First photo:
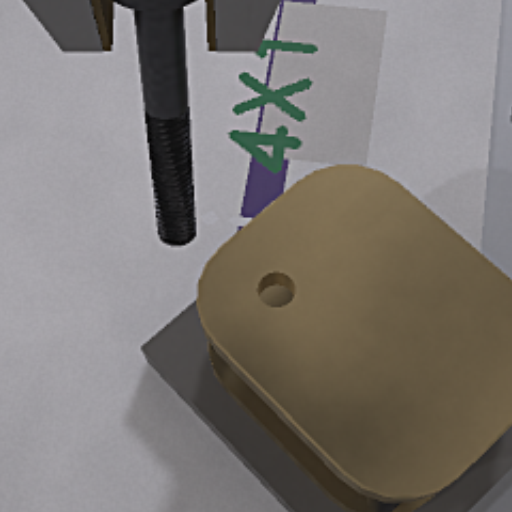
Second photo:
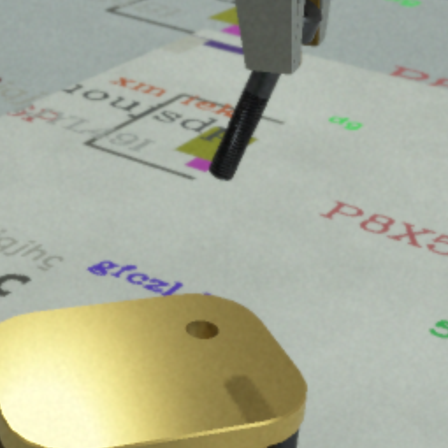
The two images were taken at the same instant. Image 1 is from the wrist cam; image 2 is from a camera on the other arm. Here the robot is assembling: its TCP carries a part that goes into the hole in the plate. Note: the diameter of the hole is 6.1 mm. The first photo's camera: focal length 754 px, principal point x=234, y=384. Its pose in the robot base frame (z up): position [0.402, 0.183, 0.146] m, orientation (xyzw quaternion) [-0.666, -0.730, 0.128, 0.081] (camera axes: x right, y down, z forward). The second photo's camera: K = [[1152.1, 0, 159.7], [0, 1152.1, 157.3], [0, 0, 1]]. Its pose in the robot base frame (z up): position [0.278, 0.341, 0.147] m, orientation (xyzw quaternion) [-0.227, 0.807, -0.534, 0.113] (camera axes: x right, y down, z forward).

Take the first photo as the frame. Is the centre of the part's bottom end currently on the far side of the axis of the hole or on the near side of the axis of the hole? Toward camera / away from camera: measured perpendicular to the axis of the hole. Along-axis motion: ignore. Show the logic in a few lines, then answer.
The first photo: tip at x=177, y=233, hole at x=276, y=289
The second photo: tip at x=220, y=173, hole at x=202, y=329
Let g be the gap along the axis, d the offset away from the first photo's camera, and s the offset to the right in the first photo
s ≈ -12.9 mm
In the first photo it looks 7.1 mm out along the axis: 0.41 g + 0.9 d + 0.12 s = 7.1
In the second photo it looks 28.4 mm out along the axis: 0.85 g - 0.11 d - 0.52 s = 28.4
Solving: g = 25.3 mm, d = -1.9 mm
Answer: Near side
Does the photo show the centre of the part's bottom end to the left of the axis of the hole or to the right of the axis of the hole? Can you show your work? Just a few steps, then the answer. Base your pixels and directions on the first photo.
Tip at x=177, y=233, hole at x=276, y=289
Gap along the axis ≈ 25.3 mm
Pushed straight in, it lands at x=197, y=311
Its miss has a component of 81.3 px left
Scale that way ≈ 6.28 px/mm
Offset = 81.3 / 6.28 = 12.9 mm
Answer: Left
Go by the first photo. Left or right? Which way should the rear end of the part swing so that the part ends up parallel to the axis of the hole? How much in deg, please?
Left, 5°
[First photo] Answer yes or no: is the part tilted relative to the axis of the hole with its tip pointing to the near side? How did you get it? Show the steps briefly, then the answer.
If it were straight, the part would be seen about 29° from end-on
It's seen about 47° from end-on
Its rear end leans 47 - 29 = 18° to the far side, so its tip points to the near side
Answer: Yes
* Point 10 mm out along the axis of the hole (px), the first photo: x=276, y=261
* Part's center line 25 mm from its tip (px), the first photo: x=161, y=48
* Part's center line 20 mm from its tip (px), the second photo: x=261, y=83
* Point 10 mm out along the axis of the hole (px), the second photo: x=206, y=281
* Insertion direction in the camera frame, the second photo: [-0.06, 0.91, 0.40]
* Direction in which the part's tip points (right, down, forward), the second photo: [-0.32, 0.78, 0.53]
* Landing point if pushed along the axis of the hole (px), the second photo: x=209, y=293
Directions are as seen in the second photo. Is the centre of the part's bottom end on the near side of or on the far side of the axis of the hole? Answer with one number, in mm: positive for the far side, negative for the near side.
13.1
